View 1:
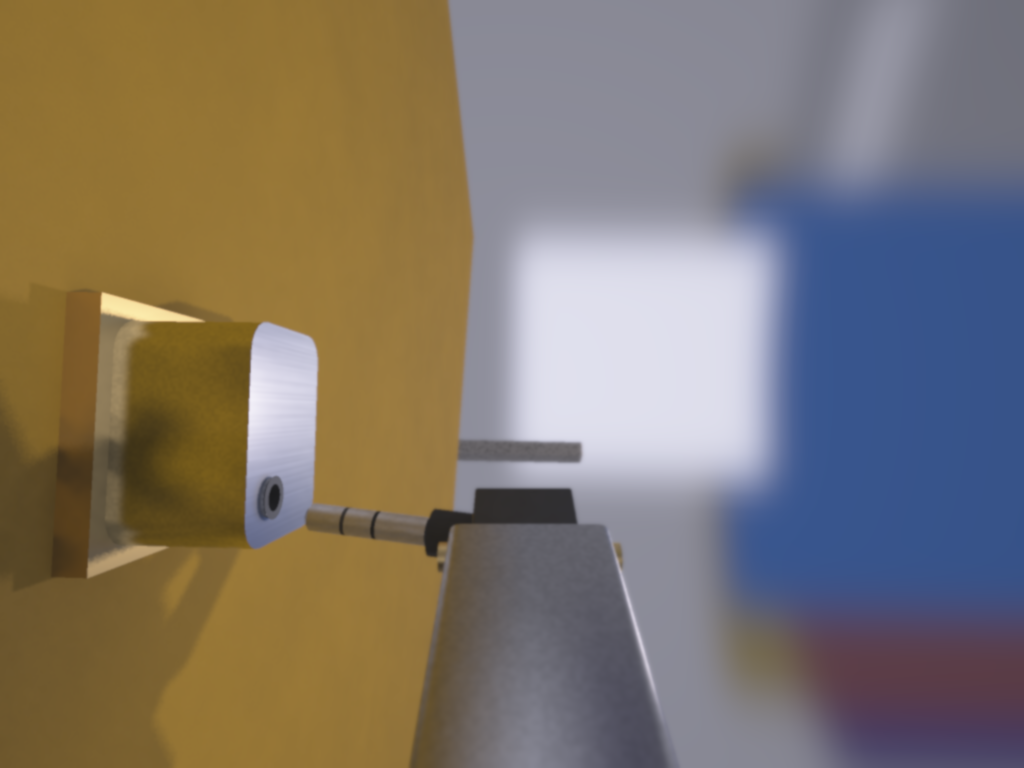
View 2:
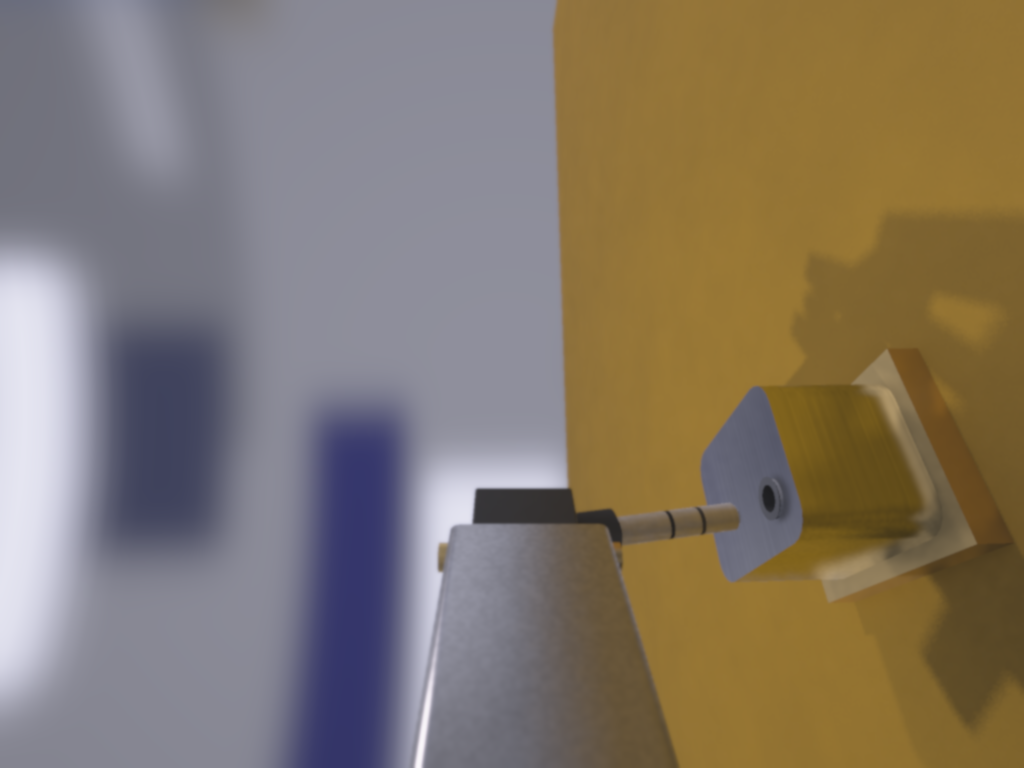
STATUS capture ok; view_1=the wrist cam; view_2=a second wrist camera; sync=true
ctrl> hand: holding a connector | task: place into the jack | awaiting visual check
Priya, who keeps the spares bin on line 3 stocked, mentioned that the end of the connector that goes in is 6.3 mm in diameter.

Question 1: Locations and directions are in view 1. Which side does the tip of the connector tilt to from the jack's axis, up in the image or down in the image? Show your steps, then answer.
Tip at (309, 516)
30 mm back along its center line: (432, 532)
If it were straight, that would be at (436, 519)
The difference has a component of 12.4 px down in the image
At about 4.48 px/mm, that's 12.4 / 4.48 = 2.8 mm
Its rear end leans asin(2.8 / 30) = 5° that way, so its tip points up in the image
Final answer: up
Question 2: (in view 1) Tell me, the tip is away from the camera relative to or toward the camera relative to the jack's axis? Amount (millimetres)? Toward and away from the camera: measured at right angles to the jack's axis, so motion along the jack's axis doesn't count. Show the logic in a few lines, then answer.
View 1: tip at (309, 516), jack at (274, 497)
View 2: tip at (735, 515), jack at (768, 498)
Let g be the gap along the axis, d the offset away from view 1's camera, and s the offset downward in view 1
s ≈ 4.3 mm
In view 1 it looks 8.0 mm out along the axis: 0.92 g + 0.4 d - 0.01 s = 8.0
In view 2 it looks 3.8 mm across the axis (down is positive): -0.99 d - 0.17 s = 3.8
Solving: g = 10.7 mm, d = -4.6 mm
Final answer: toward, 4.6 mm
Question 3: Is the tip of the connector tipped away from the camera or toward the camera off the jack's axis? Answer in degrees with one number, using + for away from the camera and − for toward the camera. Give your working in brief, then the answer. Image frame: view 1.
If it were straight, the connector would be seen about 70° from end-on
It's seen about 64° from end-on
Its rear end leans 70 - 64 = 6° toward the camera, so its tip points away from the camera
Final answer: 6
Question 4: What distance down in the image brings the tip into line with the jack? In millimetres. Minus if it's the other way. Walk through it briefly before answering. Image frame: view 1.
Tip at (309, 516), jack at (274, 497)
Gap along the axis ≈ 10.8 mm
Pushed straight in, it lands at (263, 515)
Its miss has a component of 18.2 px down in the image
Scale that way ≈ 4.28 px/mm
Offset = 18.2 / 4.28 = 4.3 mm
Final answer: -4.3
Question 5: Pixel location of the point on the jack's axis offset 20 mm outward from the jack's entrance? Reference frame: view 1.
(355, 499)
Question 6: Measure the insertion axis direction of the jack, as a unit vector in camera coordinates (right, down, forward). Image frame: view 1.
[-1.00, -0.02, 0.03]
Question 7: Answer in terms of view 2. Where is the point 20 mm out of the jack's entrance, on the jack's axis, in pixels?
(688, 500)
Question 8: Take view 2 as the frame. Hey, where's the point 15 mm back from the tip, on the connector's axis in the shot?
(675, 523)
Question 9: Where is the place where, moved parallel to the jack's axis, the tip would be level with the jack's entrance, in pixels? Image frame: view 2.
(780, 514)
